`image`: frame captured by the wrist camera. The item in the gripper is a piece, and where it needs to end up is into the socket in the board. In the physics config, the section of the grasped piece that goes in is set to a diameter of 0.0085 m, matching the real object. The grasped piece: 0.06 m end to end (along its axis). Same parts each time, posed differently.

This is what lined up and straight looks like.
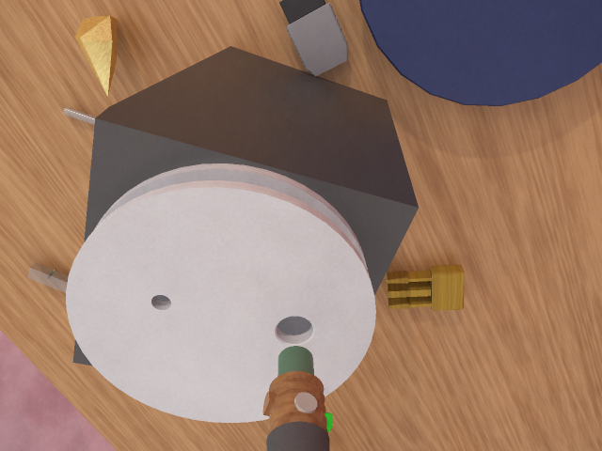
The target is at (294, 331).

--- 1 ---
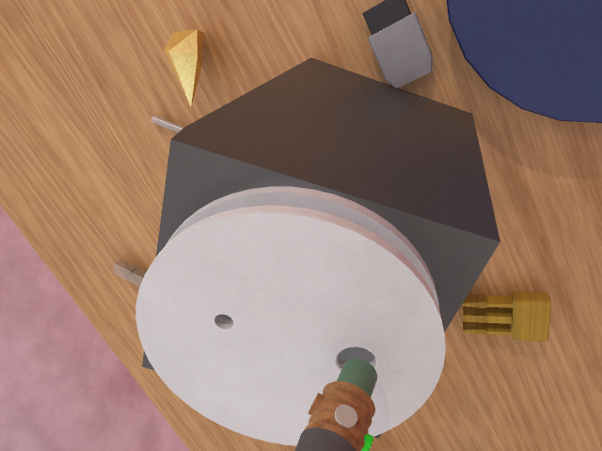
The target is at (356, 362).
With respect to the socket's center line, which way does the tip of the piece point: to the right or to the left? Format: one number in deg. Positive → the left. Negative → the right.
-15.1
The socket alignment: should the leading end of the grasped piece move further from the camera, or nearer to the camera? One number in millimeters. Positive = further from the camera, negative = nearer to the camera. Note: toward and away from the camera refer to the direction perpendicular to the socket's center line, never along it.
1.2
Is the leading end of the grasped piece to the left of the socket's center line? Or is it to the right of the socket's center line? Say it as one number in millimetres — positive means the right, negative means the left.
1.1
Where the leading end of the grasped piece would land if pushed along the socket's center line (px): (360, 359)
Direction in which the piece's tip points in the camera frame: [0.40, -0.46, 0.79]
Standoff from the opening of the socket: 3.9 mm

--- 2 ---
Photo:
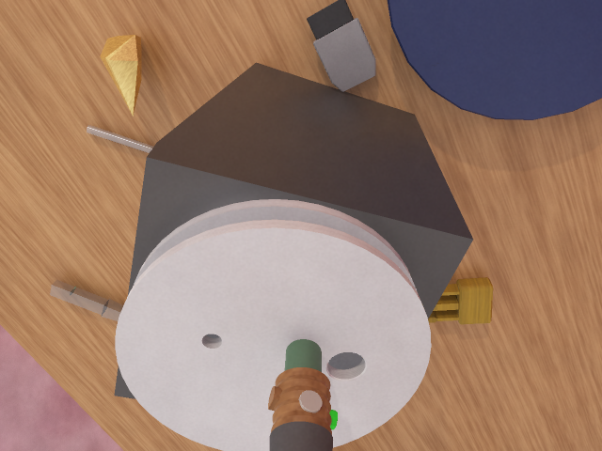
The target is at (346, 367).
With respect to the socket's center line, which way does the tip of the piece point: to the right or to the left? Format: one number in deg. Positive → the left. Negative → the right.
-3.9
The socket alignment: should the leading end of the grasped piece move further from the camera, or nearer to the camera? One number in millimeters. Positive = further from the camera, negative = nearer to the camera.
9.4
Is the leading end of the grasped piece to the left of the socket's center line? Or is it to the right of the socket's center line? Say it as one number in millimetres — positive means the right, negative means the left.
-10.0
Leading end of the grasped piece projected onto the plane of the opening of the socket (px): (303, 343)
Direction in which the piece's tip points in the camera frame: [0.03, -0.57, 0.82]
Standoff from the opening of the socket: 2.3 mm

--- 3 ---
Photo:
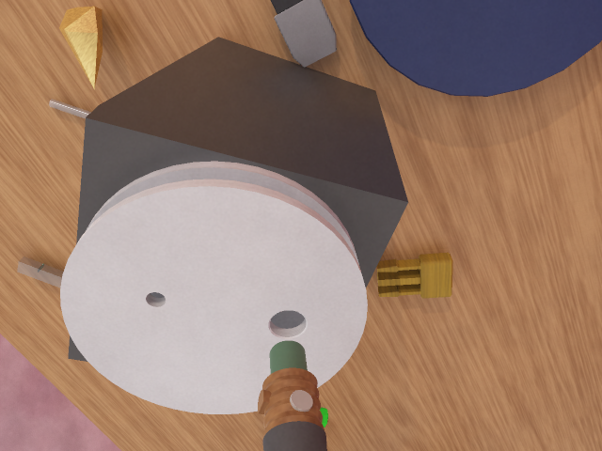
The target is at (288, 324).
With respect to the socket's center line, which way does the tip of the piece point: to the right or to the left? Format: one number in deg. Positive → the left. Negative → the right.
1.7
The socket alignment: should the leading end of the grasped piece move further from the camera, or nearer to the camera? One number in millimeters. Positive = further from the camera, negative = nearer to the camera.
2.6
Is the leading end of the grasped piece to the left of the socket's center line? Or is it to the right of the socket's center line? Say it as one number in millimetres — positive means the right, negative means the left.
-0.5
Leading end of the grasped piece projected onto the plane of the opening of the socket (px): (285, 317)
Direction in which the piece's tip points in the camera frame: [-0.08, -0.56, 0.82]
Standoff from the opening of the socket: 11.8 mm

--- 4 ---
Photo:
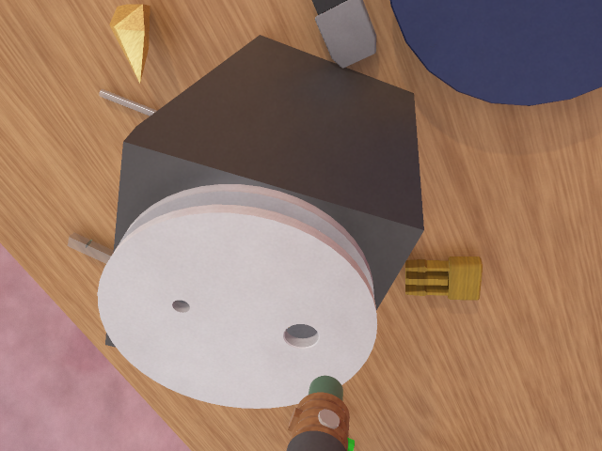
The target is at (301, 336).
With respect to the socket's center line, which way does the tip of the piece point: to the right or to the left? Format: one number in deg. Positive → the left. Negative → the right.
-5.5
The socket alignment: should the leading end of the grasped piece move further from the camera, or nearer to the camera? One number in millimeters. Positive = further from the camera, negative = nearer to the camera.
0.5
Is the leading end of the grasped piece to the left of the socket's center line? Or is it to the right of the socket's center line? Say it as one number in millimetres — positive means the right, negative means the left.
7.1
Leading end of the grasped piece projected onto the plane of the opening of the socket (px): (326, 336)
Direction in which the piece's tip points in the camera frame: [0.15, -0.28, 0.95]
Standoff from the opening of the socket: 17.1 mm
